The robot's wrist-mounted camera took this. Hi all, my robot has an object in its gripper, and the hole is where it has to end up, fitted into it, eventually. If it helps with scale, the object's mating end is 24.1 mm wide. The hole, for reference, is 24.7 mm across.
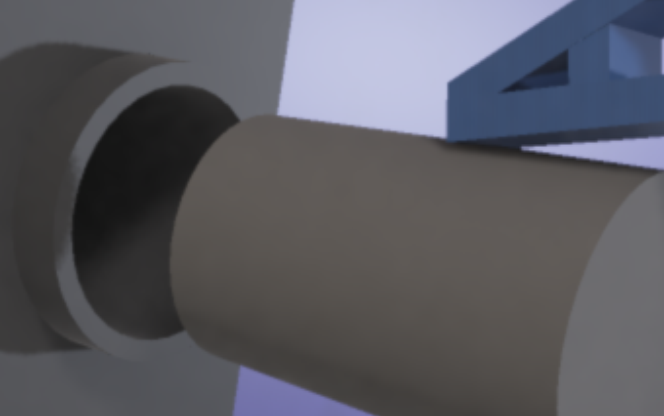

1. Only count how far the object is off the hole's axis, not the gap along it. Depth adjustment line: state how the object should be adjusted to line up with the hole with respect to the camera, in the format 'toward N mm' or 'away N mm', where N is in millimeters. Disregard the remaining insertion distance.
away 1 mm
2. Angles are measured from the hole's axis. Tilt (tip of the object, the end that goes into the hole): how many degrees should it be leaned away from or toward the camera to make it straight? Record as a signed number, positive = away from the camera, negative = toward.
3.5°
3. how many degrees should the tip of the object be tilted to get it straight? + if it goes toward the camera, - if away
-3.5°
